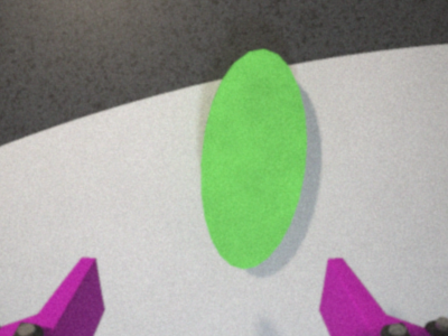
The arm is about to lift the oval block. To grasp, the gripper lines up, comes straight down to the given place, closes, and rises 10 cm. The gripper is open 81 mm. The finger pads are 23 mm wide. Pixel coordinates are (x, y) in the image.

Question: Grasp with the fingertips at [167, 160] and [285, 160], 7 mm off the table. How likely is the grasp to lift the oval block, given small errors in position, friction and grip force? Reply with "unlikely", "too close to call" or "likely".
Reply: unlikely
